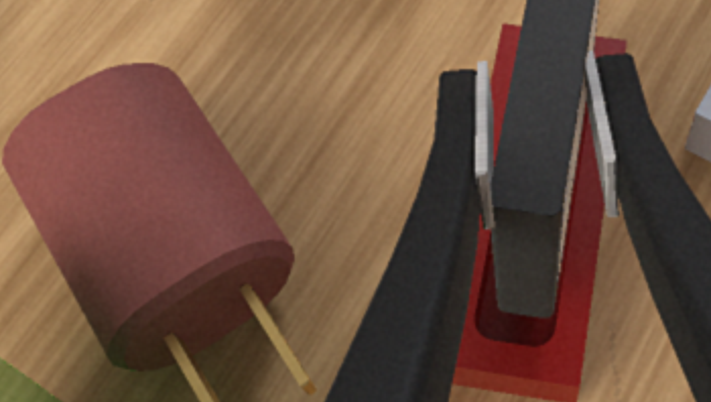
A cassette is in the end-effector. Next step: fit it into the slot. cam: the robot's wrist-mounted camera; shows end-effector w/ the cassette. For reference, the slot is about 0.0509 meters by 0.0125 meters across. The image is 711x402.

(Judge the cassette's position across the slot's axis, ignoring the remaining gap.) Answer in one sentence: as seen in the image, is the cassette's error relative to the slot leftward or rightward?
Its error is rightward.

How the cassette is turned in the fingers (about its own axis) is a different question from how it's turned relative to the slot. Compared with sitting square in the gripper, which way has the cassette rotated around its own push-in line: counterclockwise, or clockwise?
It has rotated clockwise, by 13.8 degrees.

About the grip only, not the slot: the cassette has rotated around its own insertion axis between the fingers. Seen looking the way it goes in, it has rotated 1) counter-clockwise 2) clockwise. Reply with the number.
2

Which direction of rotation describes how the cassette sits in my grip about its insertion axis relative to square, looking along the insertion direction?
Clockwise
